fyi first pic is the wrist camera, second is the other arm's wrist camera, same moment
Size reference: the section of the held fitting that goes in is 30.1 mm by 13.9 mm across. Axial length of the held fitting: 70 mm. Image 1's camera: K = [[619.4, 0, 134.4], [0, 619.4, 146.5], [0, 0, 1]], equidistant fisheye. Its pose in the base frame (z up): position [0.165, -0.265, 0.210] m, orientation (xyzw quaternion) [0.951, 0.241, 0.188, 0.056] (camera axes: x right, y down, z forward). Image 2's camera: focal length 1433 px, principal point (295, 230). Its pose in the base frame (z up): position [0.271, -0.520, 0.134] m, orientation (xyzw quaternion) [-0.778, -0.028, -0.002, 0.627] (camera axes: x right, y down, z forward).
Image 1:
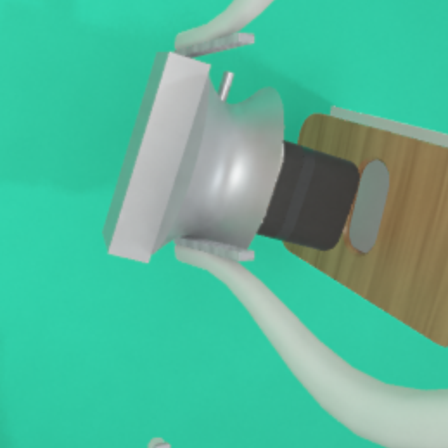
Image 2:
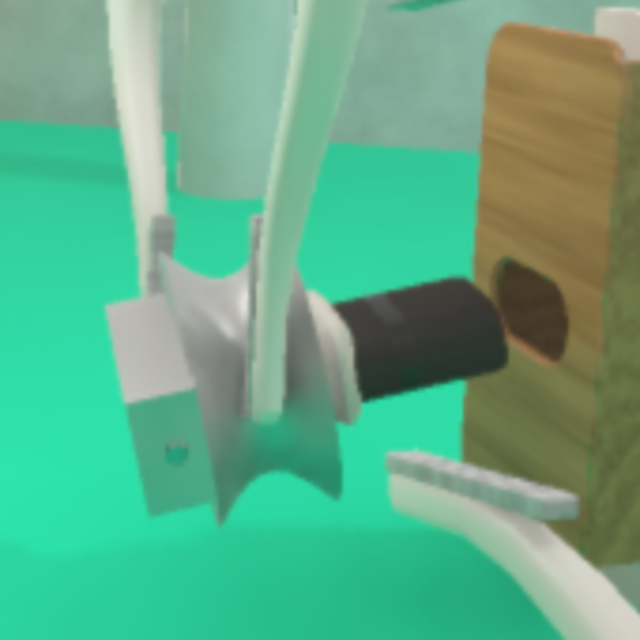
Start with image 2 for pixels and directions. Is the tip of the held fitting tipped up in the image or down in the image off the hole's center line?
up
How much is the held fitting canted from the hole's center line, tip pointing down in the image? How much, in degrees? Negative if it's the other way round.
-9
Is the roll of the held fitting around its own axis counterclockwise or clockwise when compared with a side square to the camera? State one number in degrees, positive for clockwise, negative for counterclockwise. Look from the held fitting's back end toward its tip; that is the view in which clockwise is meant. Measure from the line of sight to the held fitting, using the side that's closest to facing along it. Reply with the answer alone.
20
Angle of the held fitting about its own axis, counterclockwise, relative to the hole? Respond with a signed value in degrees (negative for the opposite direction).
0
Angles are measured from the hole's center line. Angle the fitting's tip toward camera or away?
away
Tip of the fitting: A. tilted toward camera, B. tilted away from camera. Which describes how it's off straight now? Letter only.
A
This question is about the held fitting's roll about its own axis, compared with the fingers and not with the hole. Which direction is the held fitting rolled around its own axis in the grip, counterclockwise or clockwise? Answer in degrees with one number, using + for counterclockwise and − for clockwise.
-9
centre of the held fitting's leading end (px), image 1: (340, 207)
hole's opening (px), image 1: (365, 206)
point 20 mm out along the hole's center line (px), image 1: (318, 203)
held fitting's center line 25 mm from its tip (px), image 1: (272, 188)
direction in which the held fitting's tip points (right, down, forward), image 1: [0.95, 0.27, 0.17]
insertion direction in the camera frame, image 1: [0.93, 0.11, 0.35]
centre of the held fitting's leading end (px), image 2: (483, 320)
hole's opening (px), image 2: (526, 310)
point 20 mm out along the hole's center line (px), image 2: (431, 315)
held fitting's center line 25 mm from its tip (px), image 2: (357, 349)
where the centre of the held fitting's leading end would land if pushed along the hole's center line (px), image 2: (528, 318)
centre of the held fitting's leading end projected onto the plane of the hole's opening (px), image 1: (362, 208)
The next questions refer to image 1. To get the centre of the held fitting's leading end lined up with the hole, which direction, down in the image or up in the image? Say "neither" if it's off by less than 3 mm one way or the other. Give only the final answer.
neither
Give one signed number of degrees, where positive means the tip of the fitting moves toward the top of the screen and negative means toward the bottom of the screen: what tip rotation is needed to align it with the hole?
10
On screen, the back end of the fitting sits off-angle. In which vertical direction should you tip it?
Down
